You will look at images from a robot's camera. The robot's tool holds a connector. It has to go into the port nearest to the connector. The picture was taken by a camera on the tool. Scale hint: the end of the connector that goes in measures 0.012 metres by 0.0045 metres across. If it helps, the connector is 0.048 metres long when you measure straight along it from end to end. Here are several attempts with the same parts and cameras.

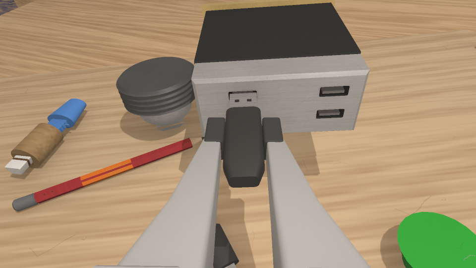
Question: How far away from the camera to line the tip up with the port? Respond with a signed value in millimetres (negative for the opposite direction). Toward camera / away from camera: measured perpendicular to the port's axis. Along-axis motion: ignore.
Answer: -0.1
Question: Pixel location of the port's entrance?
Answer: [242, 95]
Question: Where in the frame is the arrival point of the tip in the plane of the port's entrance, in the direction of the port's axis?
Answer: [243, 96]

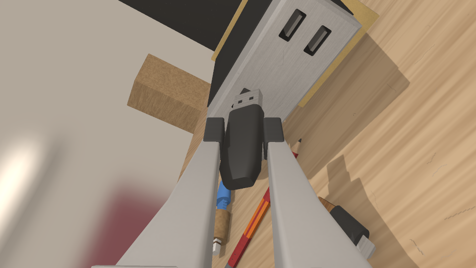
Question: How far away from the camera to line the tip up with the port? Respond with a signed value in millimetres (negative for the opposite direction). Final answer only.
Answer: +6.6
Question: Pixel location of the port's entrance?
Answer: [242, 99]
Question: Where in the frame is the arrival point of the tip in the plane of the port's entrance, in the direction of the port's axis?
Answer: [248, 87]

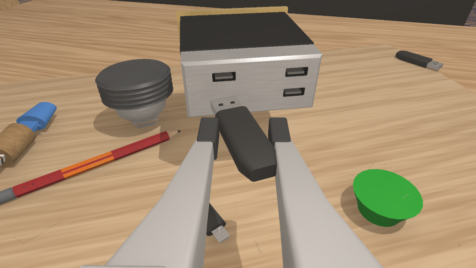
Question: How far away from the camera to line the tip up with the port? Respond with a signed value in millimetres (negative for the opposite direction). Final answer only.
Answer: +4.1
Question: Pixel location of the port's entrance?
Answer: [224, 76]
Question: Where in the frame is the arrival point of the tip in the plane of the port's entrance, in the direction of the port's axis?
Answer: [216, 71]

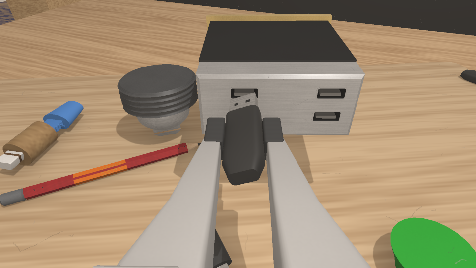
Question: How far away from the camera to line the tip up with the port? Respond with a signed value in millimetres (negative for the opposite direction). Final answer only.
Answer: +0.1
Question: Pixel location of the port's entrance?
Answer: [244, 93]
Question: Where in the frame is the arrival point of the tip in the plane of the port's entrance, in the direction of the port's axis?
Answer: [243, 93]

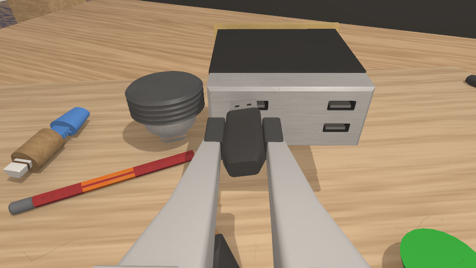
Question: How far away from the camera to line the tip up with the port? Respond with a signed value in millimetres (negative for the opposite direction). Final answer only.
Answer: +2.6
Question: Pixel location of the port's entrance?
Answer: [254, 105]
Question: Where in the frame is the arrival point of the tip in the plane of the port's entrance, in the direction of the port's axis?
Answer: [243, 101]

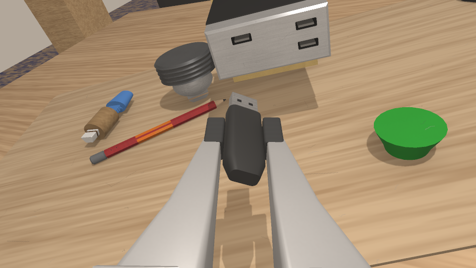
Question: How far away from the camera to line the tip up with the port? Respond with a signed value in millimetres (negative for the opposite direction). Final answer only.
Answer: -1.6
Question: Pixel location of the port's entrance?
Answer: [241, 39]
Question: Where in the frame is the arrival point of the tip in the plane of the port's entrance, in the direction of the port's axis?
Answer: [243, 41]

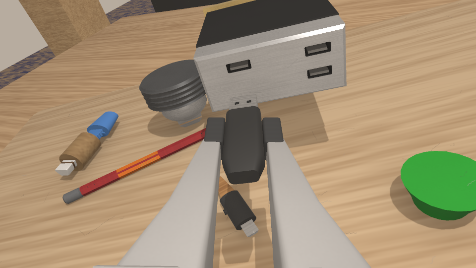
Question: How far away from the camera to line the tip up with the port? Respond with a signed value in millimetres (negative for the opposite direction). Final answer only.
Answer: -2.9
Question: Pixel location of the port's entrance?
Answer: [238, 66]
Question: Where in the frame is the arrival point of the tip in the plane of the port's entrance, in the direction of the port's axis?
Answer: [243, 71]
